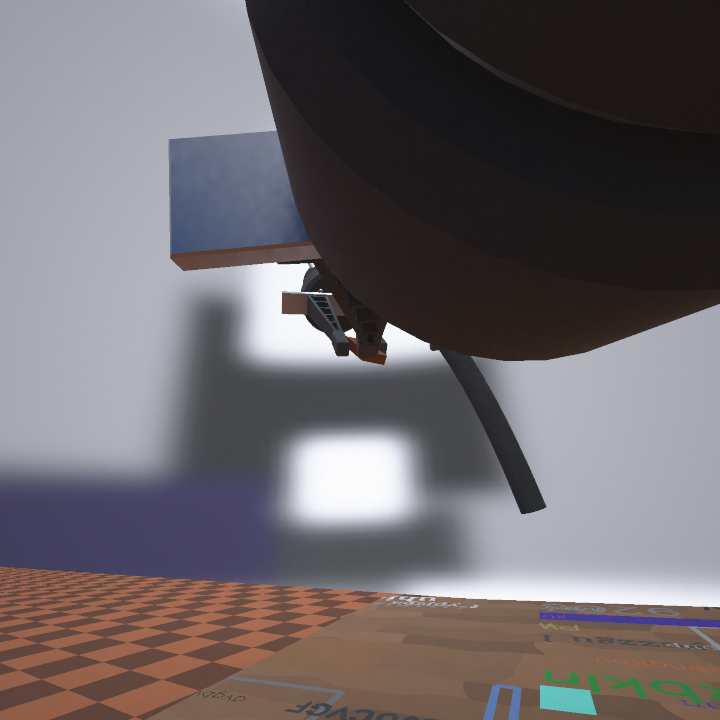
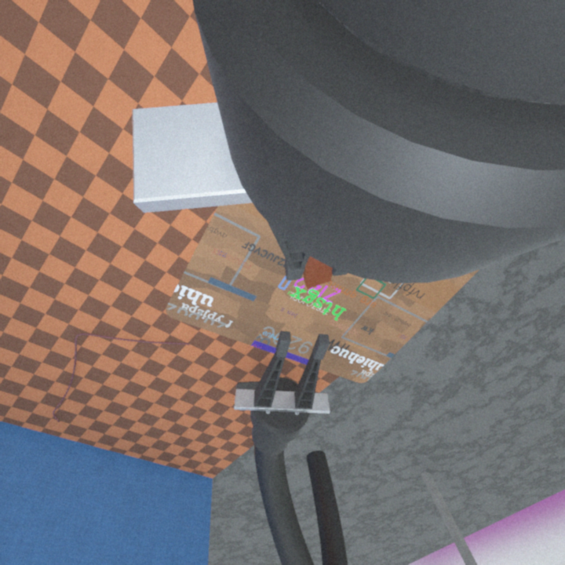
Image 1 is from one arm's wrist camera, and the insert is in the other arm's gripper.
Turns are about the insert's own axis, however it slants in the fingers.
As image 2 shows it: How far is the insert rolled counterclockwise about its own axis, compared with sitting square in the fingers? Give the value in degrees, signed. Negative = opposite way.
13
